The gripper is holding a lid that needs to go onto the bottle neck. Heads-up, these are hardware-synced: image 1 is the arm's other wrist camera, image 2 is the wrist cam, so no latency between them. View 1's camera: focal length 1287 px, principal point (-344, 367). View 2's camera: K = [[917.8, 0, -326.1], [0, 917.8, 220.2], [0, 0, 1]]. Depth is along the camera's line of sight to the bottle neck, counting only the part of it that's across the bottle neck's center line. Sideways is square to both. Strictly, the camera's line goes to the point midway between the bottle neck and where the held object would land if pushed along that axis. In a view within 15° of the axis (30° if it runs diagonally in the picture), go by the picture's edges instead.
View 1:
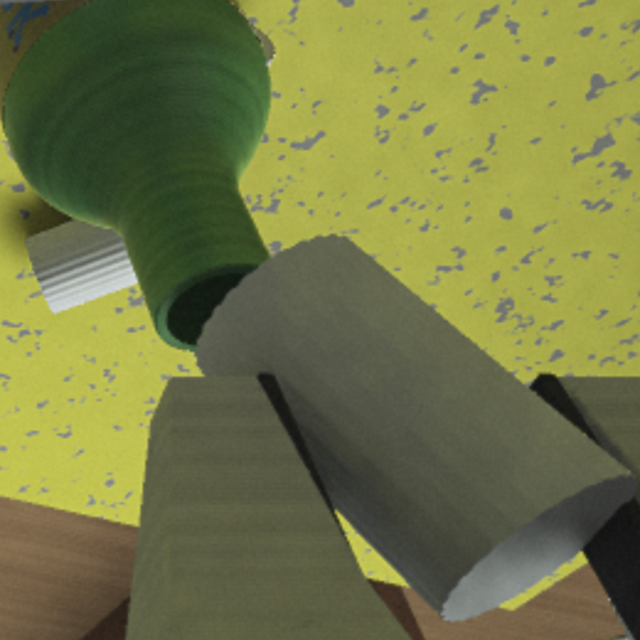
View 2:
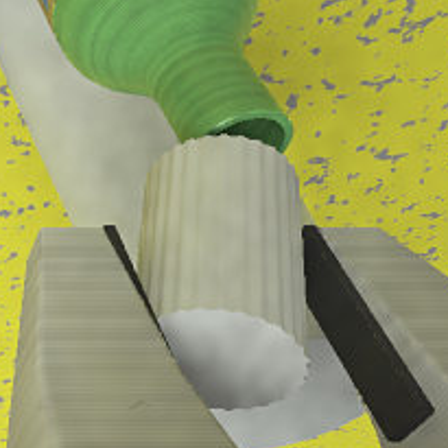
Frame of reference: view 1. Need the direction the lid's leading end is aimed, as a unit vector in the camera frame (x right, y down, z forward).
[-0.39, -0.67, 0.63]

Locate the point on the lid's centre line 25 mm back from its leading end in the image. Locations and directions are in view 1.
(498, 514)

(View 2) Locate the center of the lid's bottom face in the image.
(219, 186)

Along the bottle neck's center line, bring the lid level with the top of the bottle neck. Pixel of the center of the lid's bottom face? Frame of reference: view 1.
(263, 282)

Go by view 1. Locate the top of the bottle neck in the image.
(219, 310)

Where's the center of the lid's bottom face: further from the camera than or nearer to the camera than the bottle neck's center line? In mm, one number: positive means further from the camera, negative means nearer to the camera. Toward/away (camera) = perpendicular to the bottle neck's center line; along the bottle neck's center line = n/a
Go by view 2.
1

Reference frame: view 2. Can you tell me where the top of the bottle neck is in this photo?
(242, 147)

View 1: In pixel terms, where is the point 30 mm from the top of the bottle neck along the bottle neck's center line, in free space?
(333, 581)

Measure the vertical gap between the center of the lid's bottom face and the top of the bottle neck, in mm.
3 mm

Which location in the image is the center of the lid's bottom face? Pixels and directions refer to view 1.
(275, 308)

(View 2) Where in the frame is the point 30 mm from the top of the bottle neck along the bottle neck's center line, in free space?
(365, 340)

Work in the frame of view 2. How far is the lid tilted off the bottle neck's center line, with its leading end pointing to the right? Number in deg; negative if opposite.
17

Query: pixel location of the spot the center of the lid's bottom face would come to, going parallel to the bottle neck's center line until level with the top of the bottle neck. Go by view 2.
(208, 168)

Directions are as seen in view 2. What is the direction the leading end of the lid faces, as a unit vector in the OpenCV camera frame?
[0.39, -0.68, 0.62]

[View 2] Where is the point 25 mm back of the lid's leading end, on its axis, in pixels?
(215, 335)

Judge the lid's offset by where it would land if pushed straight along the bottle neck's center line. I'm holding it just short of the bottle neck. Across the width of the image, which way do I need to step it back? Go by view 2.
To the right.

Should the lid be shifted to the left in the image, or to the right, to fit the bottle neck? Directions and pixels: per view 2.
It should be shifted to the right.

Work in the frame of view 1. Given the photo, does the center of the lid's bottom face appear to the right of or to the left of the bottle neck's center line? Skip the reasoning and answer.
Right

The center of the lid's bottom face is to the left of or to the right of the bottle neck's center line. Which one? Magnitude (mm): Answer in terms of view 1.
Right, 4 mm

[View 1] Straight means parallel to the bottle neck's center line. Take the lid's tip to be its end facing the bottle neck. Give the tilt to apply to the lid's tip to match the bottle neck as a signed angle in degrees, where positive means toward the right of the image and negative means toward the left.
+19°

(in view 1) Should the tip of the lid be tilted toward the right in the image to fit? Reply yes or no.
yes
